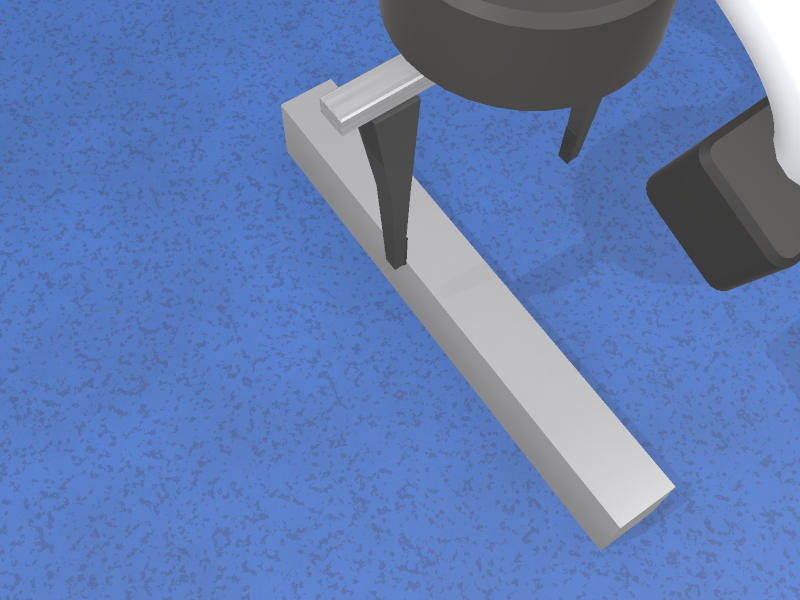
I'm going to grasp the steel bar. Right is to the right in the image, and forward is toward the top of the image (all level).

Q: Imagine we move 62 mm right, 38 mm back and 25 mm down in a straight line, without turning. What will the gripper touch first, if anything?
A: Nothing
